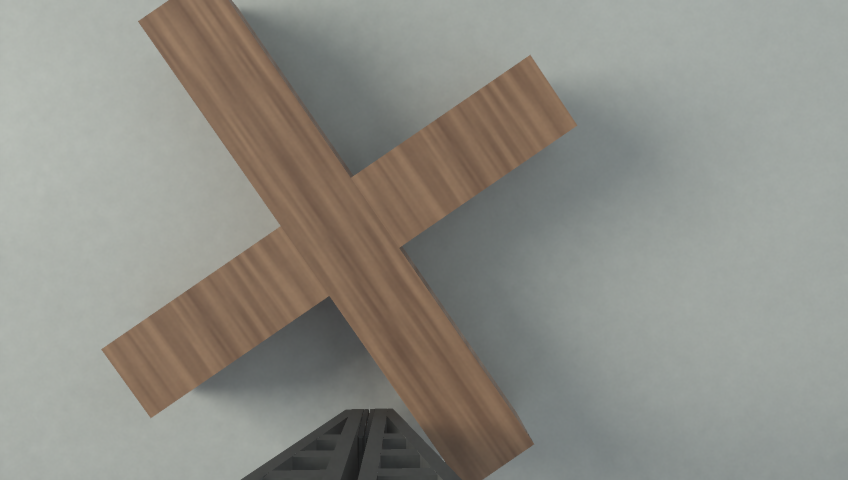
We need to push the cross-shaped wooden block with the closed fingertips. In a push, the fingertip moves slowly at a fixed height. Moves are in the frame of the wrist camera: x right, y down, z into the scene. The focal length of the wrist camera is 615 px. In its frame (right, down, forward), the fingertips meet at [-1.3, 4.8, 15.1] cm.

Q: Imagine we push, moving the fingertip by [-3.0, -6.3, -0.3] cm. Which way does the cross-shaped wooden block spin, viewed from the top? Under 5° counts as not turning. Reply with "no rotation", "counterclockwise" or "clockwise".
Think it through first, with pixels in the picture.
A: The push goes from [369, 436] to [243, 177].
In the picture, it goes mostly up.
The center of mass is at [345, 235].
The push's line passes left of the center of mass.
Pushing up, left of the center of mass, turns it clockwise.
Answer: clockwise
